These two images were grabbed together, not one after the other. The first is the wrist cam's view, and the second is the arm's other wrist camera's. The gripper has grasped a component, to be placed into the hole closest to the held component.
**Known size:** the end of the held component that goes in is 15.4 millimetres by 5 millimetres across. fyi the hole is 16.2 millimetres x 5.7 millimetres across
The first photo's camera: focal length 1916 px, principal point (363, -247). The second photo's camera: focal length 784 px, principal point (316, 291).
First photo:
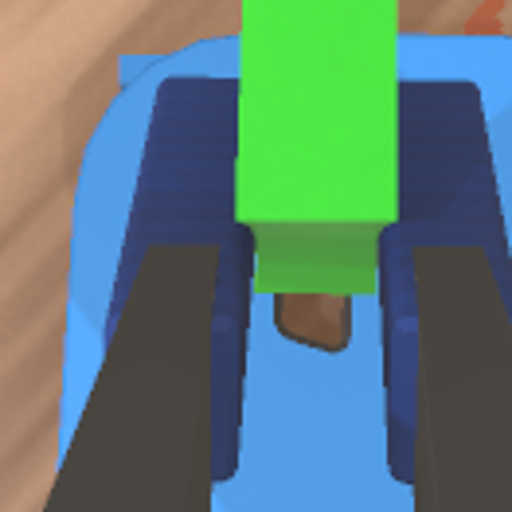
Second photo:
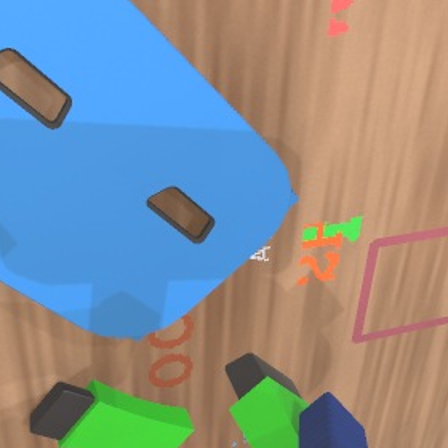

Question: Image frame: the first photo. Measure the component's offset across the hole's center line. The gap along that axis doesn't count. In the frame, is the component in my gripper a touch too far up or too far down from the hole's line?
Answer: down
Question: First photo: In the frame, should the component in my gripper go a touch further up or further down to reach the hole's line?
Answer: up
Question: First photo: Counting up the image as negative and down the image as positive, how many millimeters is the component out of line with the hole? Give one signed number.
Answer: +1.4 mm
